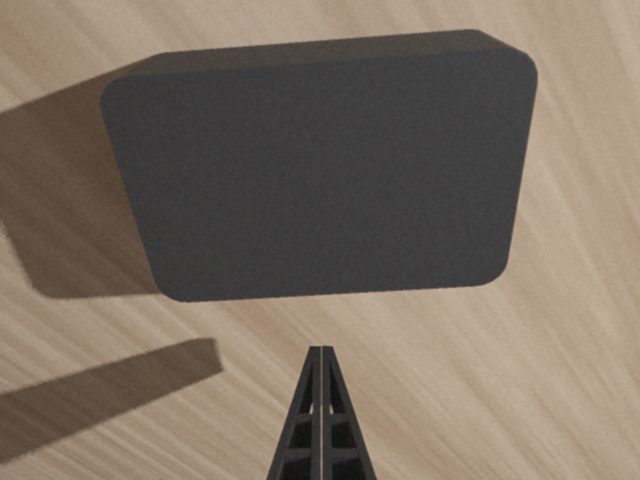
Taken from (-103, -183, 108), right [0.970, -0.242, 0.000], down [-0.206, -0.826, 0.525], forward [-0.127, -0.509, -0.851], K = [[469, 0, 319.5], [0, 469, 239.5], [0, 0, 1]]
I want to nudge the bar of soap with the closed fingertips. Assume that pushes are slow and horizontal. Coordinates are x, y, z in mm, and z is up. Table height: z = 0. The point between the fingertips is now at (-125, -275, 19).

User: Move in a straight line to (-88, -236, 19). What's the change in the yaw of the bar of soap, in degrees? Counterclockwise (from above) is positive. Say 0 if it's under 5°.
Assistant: 29

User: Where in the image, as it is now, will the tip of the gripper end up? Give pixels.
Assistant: (443, 211)

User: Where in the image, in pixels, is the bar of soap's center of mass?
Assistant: (322, 172)

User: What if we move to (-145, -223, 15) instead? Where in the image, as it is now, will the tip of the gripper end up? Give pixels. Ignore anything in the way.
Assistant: (182, 209)
